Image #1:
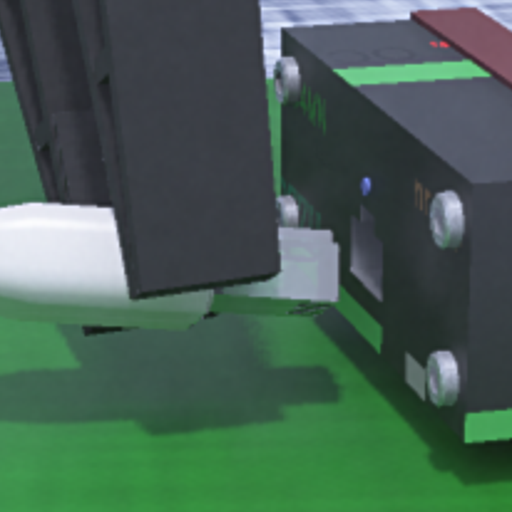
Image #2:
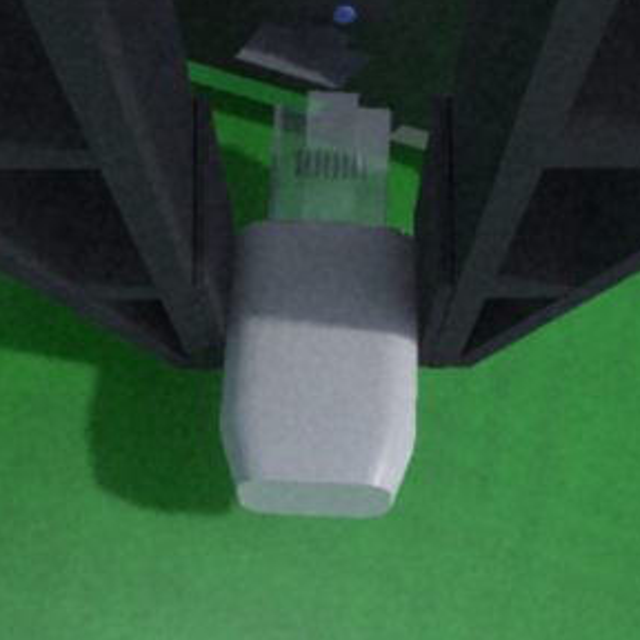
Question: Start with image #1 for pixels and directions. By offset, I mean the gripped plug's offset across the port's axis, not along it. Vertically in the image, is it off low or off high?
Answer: Low

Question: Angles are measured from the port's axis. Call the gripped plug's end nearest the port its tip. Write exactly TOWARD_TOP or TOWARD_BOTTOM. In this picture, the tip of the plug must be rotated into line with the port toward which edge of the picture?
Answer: TOWARD_TOP

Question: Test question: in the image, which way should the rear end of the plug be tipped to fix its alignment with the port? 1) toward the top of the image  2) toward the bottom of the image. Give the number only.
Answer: 2

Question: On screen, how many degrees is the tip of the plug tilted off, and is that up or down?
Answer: 8°, down

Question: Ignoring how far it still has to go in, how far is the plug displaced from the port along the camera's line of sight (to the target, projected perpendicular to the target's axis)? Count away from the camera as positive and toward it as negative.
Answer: -3.5 mm

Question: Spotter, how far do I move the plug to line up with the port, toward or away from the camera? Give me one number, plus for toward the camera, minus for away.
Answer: -3.5 mm

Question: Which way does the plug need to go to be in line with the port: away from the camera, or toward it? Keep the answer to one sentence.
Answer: It needs to go away from the camera.

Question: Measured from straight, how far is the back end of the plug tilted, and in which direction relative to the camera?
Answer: 3°, away from the camera

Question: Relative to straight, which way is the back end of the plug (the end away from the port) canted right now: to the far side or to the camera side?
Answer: Far side
